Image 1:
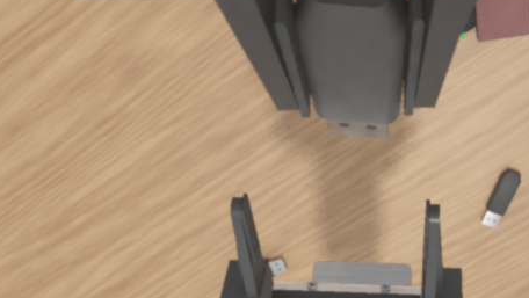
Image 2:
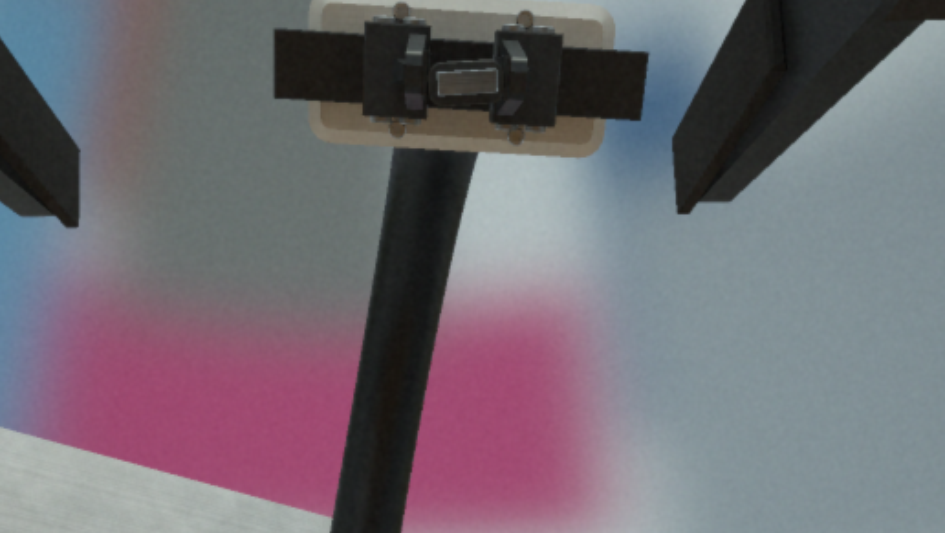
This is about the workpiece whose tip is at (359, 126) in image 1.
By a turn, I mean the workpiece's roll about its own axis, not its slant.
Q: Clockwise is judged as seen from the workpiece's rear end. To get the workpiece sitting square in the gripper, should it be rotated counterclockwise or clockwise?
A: counterclockwise

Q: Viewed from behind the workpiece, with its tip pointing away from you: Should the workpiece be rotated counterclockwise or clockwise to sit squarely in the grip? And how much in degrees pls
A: 6° counterclockwise
